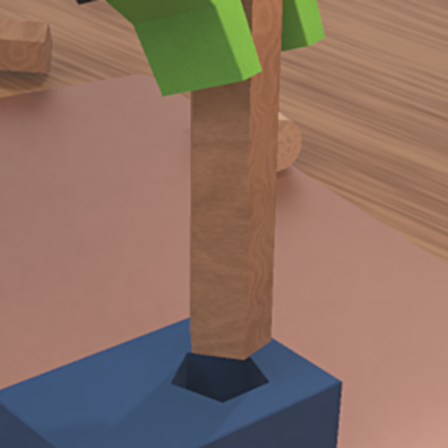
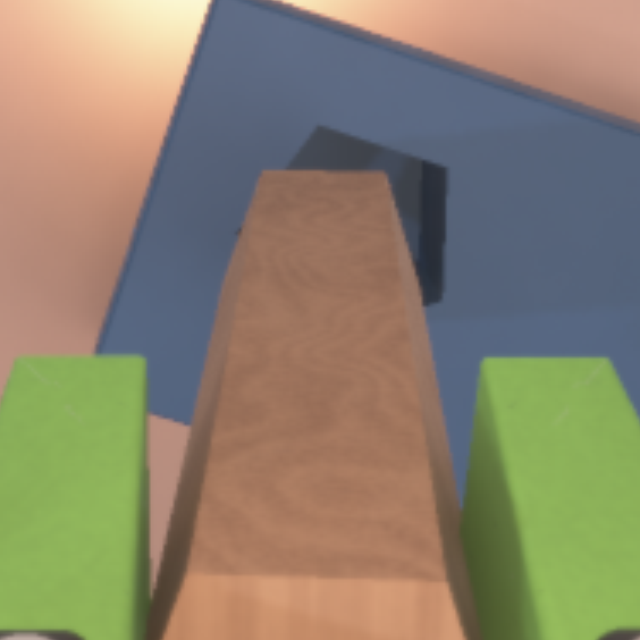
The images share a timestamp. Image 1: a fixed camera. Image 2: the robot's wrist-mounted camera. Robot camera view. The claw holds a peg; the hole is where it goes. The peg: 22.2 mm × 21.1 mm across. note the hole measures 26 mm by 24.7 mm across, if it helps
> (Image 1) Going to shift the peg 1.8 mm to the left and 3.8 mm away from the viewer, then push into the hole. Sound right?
No. That move goes the wrong way. Tilt the peg's tail end 5° toward the viewer, pivoting on its tip. Turn it 18° clockwise, as seen from its tail end. Shift the peg 1.8 mm to the left and 3.8 mm toward the viewer. Then guide it straight in.
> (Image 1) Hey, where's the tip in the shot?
(227, 341)
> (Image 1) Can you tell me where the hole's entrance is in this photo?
(219, 374)
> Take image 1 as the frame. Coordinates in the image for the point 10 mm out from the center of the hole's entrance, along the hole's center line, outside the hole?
(220, 341)
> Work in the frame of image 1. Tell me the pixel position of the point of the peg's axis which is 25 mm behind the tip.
(228, 252)
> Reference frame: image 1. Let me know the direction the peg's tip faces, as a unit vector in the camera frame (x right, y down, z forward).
[-0.07, 0.88, 0.47]
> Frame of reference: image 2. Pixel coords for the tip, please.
(321, 252)
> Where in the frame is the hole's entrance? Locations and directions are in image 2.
(352, 234)
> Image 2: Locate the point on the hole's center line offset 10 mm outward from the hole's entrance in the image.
(360, 252)
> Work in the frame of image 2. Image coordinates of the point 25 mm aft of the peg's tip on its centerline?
(320, 321)
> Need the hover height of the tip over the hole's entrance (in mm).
8.0 mm
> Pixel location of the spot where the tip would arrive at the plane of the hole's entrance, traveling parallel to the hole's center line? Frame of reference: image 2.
(317, 237)
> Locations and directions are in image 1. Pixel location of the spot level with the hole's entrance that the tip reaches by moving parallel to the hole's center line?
(226, 366)
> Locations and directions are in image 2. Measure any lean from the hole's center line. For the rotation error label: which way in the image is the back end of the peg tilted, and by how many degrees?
Left, 4°
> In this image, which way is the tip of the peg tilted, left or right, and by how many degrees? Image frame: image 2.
Right, 4 degrees
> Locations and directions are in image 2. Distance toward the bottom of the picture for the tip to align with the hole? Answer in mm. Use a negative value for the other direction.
-0.4
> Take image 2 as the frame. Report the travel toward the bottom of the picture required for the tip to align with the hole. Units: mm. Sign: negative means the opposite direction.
-0.4
